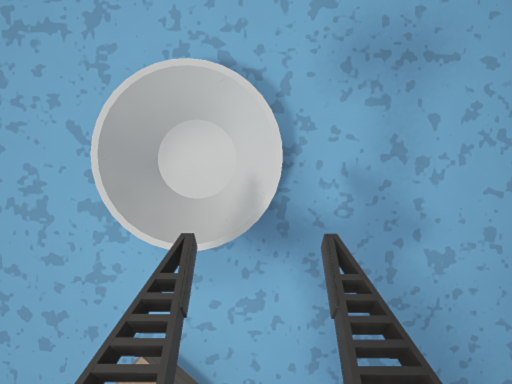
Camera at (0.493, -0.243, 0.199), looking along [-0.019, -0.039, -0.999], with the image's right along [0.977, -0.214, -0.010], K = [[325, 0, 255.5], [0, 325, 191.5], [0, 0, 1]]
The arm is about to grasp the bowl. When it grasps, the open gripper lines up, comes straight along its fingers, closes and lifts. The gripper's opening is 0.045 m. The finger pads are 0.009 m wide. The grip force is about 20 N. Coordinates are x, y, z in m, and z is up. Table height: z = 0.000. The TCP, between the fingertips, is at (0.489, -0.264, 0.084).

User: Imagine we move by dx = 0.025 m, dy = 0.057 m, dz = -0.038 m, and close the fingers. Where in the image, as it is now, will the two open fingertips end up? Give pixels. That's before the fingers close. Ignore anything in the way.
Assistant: (238, 95) and (334, 95)

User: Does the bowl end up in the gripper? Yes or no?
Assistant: No
